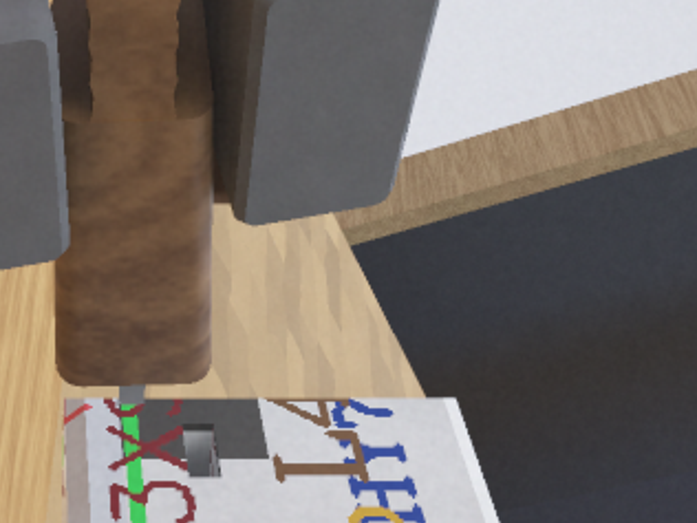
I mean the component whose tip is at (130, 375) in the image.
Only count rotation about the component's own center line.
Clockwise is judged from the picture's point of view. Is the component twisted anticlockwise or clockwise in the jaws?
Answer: Clockwise
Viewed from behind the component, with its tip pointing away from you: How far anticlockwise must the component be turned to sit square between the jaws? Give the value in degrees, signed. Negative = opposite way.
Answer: 9
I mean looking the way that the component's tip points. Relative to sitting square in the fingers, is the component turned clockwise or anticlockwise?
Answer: Clockwise
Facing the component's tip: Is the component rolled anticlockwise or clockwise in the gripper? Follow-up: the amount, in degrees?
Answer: 9 degrees anticlockwise
